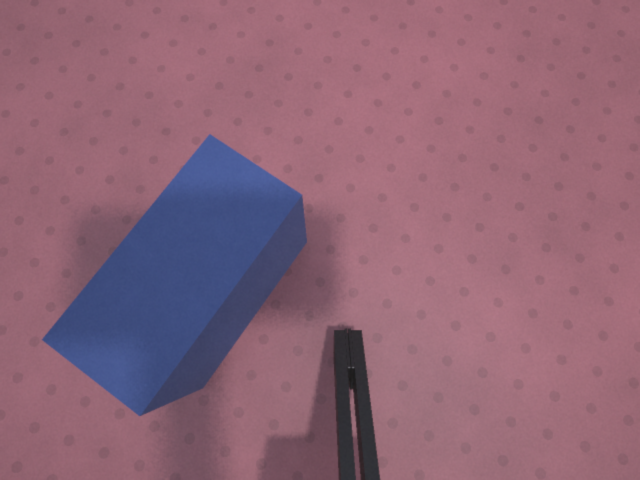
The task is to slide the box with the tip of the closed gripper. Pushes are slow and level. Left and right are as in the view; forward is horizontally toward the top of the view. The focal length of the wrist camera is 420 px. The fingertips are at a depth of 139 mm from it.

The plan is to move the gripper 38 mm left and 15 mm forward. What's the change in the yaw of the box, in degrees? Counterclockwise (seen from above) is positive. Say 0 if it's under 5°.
0

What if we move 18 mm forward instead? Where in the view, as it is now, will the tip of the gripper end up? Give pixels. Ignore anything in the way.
(346, 284)

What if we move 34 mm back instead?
(348, 451)
